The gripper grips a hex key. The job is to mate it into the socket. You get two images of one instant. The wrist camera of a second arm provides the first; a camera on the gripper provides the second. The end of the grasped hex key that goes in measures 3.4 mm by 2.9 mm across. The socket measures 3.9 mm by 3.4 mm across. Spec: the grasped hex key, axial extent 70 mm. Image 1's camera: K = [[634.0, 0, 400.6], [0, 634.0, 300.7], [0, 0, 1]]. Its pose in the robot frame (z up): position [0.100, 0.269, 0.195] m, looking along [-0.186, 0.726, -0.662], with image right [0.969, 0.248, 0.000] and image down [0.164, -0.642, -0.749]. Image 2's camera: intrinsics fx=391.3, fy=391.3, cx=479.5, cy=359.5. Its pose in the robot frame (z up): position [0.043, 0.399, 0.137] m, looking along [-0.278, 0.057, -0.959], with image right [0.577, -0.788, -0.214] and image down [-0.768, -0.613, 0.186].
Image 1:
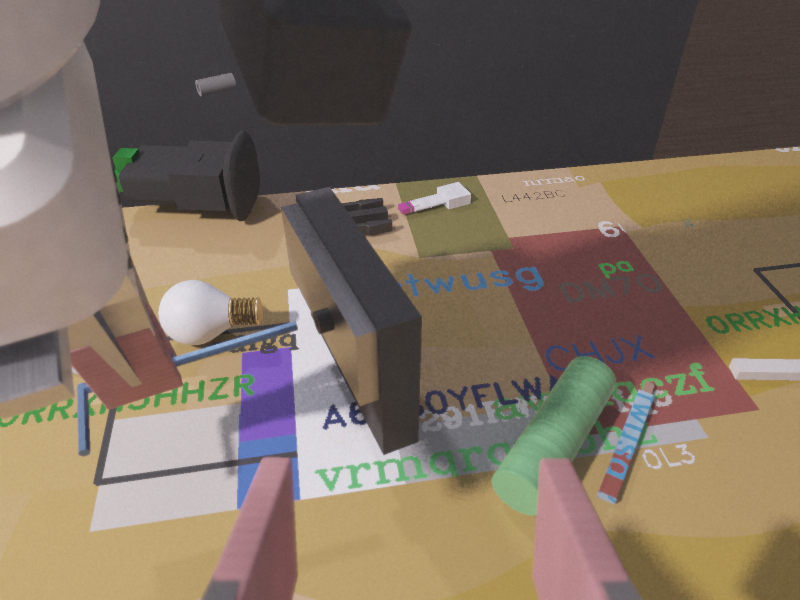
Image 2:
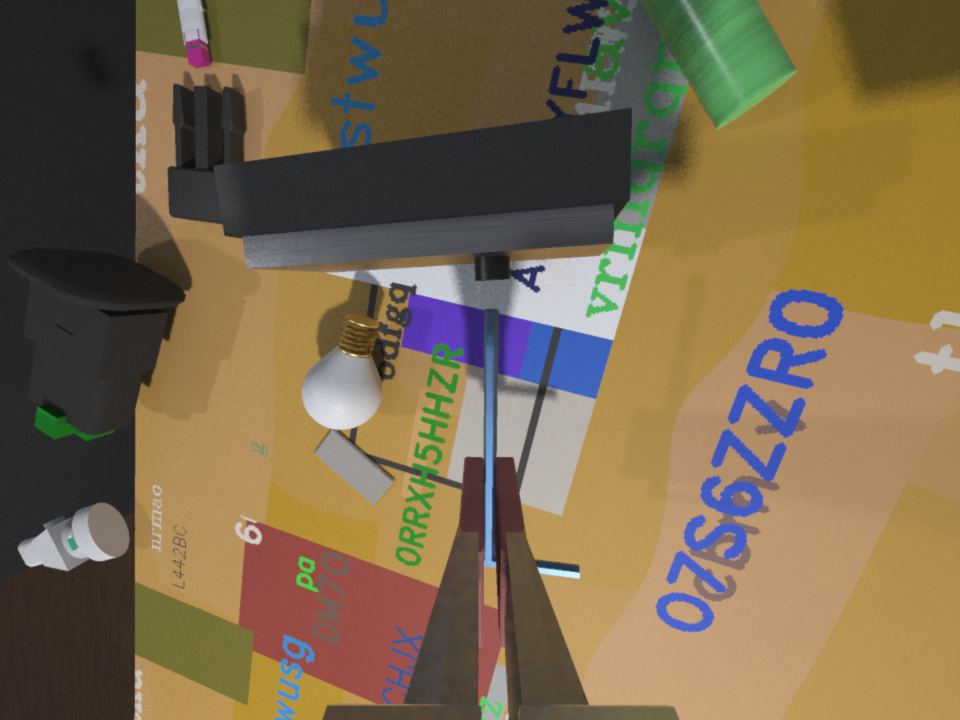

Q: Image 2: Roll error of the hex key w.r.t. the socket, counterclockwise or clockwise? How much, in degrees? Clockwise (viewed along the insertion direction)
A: Can't tell exactly from this view: somewhere between 31° clockwise and 2° counterclockwise. I'd look again from closer, or from another side.
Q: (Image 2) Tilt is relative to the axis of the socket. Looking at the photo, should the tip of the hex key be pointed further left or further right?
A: It should be pointed further left.
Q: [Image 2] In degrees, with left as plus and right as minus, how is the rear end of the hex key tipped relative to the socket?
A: +3°
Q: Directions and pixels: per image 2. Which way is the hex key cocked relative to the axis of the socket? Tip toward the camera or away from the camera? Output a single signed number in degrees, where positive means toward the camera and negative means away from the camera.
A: 4
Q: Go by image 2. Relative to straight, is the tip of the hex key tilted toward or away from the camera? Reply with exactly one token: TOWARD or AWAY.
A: TOWARD
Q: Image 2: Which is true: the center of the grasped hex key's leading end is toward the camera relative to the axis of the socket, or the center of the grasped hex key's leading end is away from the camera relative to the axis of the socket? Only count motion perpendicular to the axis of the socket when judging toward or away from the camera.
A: Toward
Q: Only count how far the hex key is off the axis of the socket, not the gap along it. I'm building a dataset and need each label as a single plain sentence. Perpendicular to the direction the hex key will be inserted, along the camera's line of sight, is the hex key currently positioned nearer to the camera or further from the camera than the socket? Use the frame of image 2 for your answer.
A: It is positioned nearer to the camera.
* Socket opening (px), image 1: (316, 323)
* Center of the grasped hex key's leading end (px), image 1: (297, 325)
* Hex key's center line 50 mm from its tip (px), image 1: (143, 371)
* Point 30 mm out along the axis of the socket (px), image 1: (227, 349)
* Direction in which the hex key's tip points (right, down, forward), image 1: [0.93, -0.28, 0.23]
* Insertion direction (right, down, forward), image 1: [0.91, -0.28, 0.31]
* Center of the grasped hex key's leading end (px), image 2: (491, 309)
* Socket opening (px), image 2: (492, 280)
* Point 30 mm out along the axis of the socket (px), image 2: (497, 406)
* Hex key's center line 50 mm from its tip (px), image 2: (489, 500)
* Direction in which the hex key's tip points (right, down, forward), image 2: [0.00, -0.97, -0.25]
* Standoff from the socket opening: 6.6 mm
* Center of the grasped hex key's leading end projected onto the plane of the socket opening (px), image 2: (490, 280)
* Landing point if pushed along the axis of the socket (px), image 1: (315, 319)
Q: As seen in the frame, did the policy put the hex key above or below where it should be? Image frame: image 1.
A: Above
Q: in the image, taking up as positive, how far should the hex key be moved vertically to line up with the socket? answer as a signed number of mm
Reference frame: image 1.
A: -1.1 mm
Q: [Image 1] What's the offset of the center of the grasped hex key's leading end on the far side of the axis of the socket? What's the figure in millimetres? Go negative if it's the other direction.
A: -0.5
